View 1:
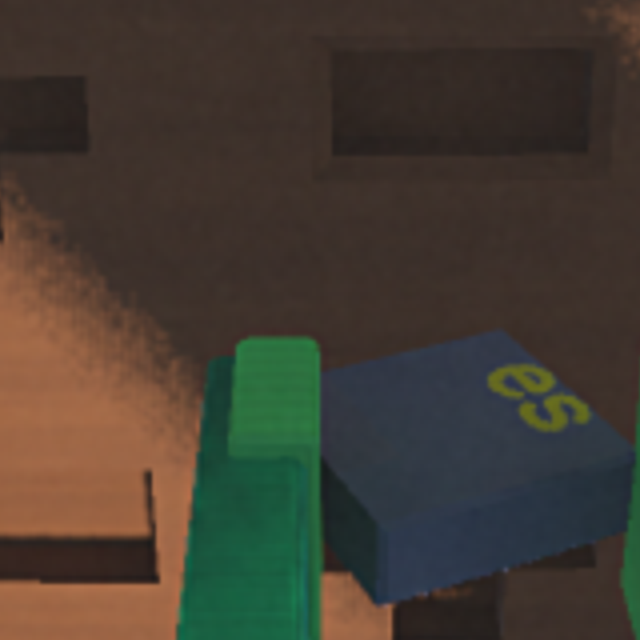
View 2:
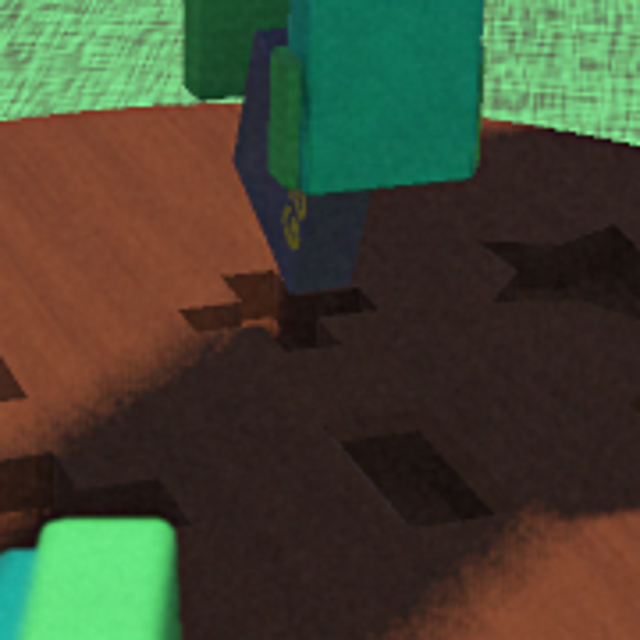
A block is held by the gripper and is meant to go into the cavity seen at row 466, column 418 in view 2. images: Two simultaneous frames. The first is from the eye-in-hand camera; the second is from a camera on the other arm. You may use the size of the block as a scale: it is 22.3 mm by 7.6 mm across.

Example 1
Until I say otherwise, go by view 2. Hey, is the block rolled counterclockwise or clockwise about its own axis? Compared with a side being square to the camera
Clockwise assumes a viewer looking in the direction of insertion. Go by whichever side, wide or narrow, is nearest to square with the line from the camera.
Counterclockwise
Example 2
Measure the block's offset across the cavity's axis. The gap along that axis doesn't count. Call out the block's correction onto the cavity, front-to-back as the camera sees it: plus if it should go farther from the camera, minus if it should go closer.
-3 mm
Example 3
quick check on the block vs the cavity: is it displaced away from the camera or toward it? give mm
away from the camera, 3 mm
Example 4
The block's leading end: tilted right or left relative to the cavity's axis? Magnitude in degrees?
Left, 7°
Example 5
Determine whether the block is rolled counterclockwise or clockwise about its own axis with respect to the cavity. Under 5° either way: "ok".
ok
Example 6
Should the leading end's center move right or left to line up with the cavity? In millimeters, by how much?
Right, 17 mm
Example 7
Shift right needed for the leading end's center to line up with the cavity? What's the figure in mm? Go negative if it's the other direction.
17
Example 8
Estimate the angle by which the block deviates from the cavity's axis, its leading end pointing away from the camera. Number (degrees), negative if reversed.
23
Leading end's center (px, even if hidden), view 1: [382, 392]
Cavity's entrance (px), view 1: [463, 109]
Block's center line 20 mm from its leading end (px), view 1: [499, 516]
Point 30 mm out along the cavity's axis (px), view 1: [493, 233]
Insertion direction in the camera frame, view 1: [-0.01, -0.45, 0.89]
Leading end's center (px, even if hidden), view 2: [289, 225]
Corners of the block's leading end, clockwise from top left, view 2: [237, 167], [288, 160], [343, 285], [291, 293]
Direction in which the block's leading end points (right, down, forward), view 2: [-0.16, 0.63, 0.76]
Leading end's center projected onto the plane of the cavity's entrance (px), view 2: [283, 450]
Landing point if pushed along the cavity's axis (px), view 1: [371, 245]
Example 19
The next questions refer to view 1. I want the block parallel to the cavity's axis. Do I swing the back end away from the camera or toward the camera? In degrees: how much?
Toward, 6°
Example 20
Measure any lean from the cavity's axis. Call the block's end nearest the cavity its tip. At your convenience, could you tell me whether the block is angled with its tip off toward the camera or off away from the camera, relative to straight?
Toward
